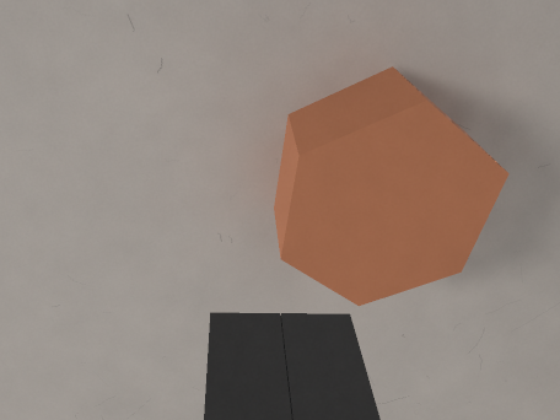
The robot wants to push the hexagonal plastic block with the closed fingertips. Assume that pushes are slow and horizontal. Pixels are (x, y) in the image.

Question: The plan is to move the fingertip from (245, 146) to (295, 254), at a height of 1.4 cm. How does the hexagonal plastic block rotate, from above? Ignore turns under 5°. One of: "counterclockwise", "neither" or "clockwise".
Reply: counterclockwise
